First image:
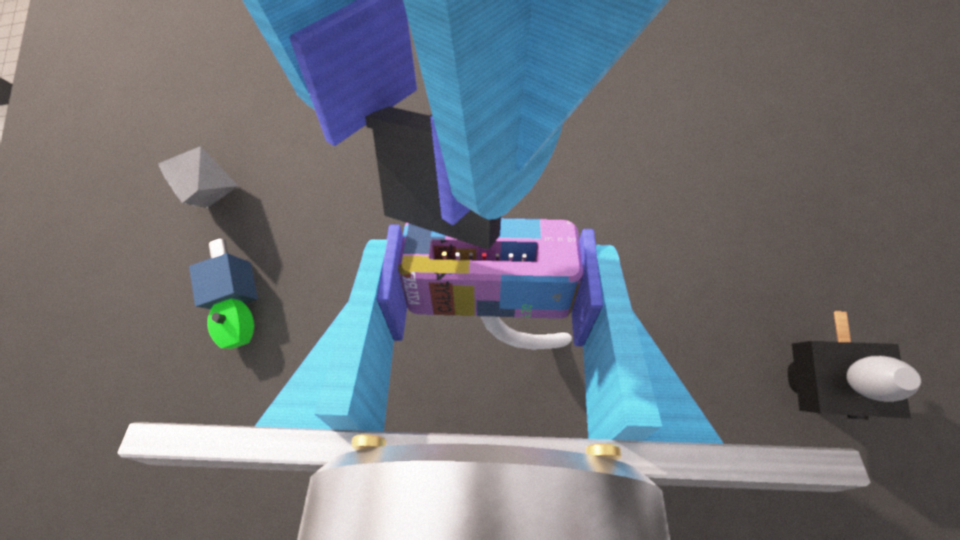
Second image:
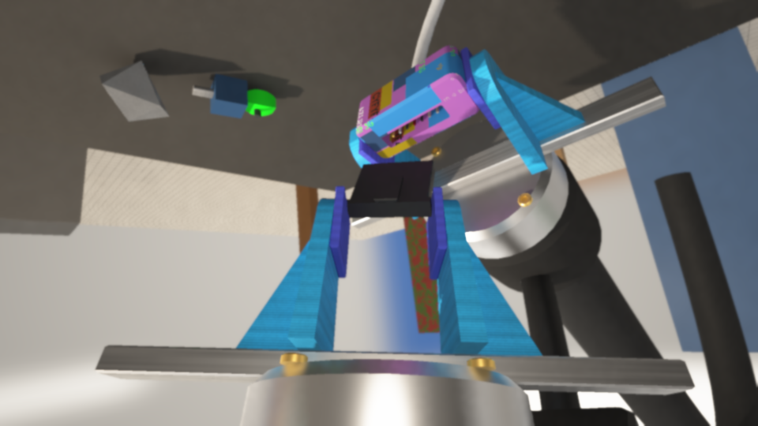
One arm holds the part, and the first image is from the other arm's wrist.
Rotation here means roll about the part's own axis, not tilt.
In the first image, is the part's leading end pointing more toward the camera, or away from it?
Away
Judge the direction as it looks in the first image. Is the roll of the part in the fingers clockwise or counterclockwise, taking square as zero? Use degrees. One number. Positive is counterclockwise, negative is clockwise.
+11.2
